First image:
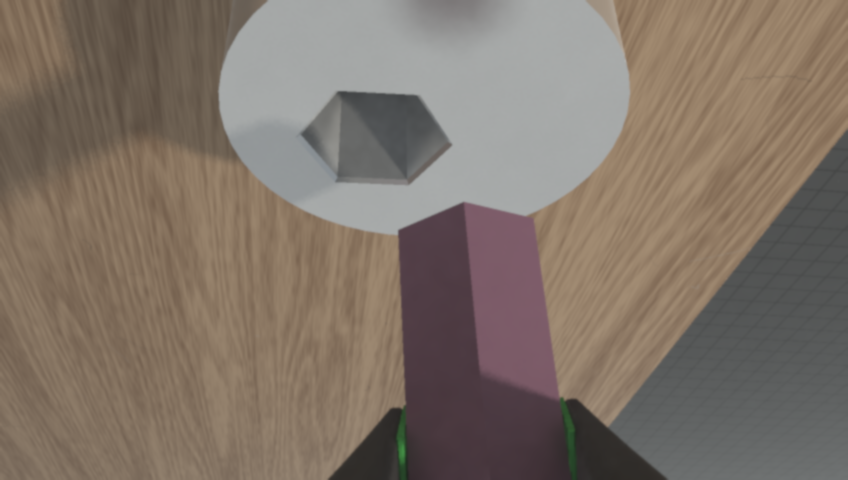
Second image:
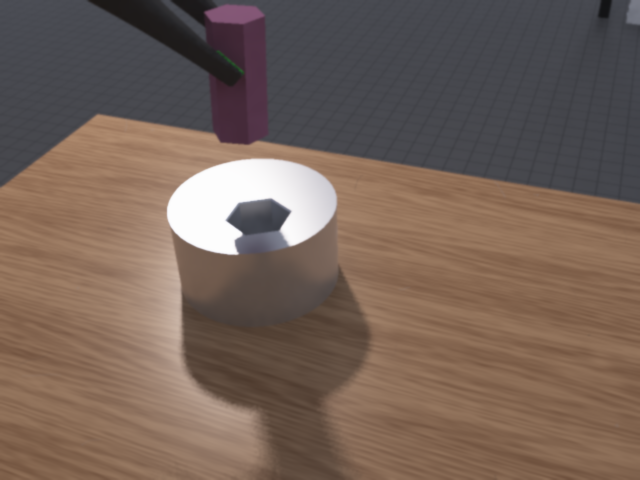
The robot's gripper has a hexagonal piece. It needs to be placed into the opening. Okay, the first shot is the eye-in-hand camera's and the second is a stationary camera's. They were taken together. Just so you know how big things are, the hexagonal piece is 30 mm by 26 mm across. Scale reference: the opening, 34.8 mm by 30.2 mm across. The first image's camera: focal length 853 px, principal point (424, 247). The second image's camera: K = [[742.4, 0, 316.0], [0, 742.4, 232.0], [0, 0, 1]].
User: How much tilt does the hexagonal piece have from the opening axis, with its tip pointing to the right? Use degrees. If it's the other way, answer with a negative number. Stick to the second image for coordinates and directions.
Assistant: -3
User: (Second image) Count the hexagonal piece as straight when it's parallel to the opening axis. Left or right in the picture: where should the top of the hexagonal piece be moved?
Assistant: Left
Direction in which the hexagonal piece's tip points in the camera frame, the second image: [-0.01, 0.82, 0.57]
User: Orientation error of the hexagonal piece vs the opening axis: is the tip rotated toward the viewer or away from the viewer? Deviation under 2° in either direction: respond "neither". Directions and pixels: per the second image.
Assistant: neither
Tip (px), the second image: (240, 132)
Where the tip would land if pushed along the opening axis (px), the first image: (459, 102)
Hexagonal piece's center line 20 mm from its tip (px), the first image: (475, 335)
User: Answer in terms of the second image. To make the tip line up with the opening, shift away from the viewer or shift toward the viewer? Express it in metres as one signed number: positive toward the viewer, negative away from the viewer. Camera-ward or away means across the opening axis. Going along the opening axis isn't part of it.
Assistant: 0.0227
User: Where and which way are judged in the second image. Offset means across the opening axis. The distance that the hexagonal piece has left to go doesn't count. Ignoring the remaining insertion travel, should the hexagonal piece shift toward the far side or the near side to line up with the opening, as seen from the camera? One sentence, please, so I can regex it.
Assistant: It should shift toward the near side.
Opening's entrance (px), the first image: (374, 141)
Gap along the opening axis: 0.0386 m
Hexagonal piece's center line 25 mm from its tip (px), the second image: (238, 88)
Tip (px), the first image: (467, 244)
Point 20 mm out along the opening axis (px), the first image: (373, 209)
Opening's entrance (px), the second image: (258, 215)
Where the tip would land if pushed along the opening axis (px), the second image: (247, 193)
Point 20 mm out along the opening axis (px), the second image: (255, 184)
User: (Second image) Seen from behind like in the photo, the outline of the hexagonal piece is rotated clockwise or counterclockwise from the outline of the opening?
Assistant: clockwise
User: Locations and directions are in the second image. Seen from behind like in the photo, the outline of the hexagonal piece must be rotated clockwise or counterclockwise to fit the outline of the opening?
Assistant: counterclockwise
